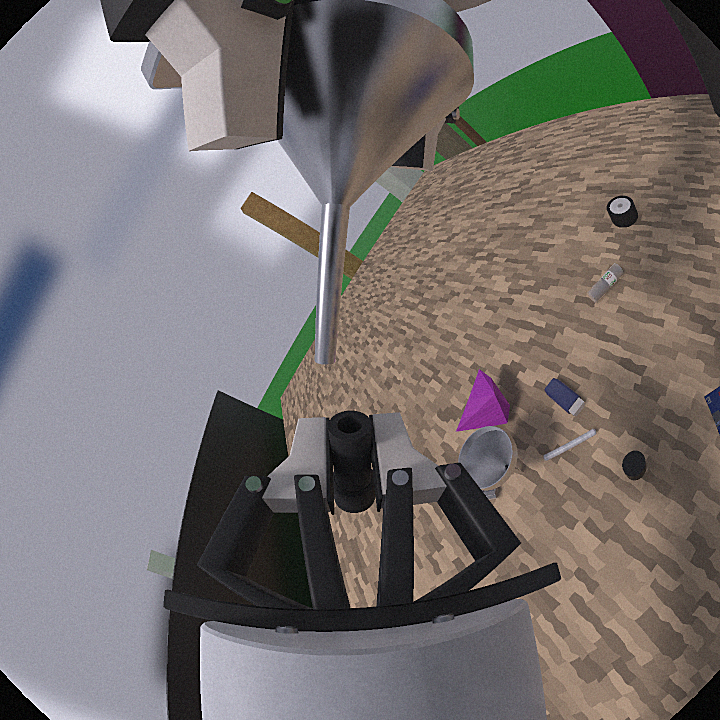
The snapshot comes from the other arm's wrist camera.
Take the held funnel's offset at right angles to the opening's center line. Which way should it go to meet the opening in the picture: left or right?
Right
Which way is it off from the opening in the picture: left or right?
Left
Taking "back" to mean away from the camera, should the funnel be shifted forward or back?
back
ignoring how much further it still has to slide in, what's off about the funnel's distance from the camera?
it's too close
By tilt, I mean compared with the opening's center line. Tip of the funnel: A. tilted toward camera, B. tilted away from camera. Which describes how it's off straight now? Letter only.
A
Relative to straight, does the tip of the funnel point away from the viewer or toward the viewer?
toward
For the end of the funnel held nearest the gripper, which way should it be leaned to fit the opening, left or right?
left
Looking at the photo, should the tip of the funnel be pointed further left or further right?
It should be pointed further right.
